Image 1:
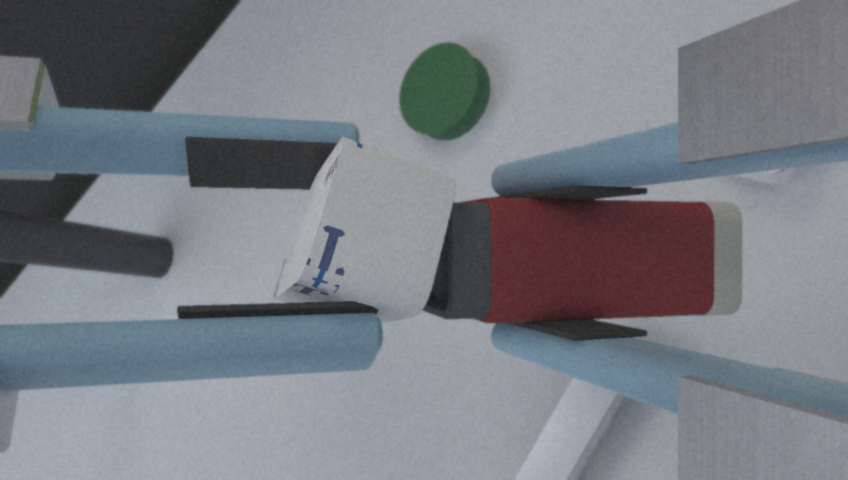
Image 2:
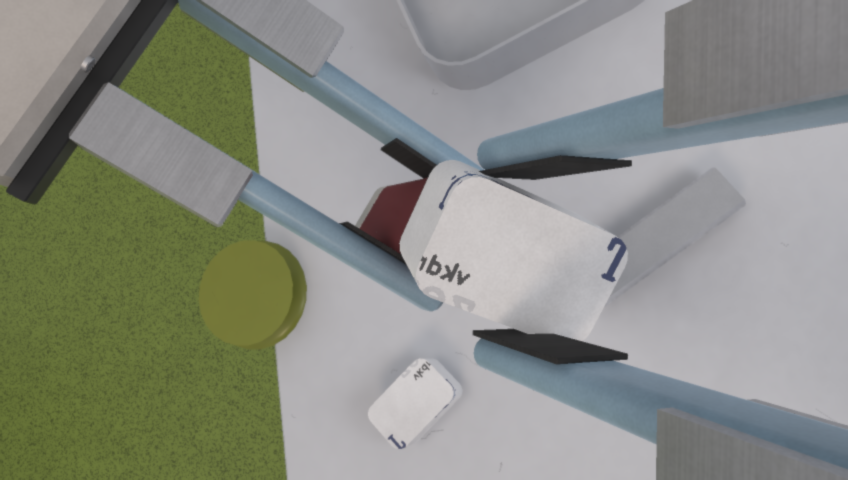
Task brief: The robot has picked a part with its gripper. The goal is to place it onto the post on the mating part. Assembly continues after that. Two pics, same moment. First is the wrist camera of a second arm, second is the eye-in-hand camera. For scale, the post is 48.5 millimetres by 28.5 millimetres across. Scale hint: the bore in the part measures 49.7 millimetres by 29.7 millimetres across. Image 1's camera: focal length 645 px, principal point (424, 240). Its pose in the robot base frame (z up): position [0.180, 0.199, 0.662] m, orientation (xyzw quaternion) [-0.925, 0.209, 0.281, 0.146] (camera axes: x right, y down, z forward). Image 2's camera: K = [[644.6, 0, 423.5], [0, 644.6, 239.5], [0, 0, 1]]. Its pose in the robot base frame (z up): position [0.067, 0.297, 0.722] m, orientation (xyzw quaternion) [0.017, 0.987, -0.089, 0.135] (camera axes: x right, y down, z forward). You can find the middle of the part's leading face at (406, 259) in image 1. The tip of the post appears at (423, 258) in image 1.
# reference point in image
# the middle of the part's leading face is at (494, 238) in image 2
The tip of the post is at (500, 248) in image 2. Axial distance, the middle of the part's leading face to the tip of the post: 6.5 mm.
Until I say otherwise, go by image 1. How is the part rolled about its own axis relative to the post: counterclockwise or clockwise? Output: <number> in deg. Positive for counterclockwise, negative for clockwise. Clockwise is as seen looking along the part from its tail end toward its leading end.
+10.9

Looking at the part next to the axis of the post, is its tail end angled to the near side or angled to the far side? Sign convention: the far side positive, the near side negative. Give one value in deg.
-0.8

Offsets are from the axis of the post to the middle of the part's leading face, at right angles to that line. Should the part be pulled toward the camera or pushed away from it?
pushed

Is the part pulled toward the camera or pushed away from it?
pulled

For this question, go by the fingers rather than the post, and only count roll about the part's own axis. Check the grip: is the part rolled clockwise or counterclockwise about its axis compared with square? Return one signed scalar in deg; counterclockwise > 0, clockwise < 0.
-20.8

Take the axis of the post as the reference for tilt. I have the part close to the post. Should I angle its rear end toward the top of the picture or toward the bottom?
Bottom
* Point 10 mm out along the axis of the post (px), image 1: (387, 258)
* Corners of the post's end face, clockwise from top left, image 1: (401, 210), (452, 201), (452, 321), (401, 302)
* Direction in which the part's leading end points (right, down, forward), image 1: [0.91, 0.31, 0.27]
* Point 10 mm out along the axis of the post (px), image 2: (516, 249)
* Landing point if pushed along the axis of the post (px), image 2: (485, 238)
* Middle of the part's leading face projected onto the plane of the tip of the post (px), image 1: (430, 259)

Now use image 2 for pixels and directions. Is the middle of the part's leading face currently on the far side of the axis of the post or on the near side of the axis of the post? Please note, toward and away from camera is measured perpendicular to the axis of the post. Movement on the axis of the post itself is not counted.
Near side
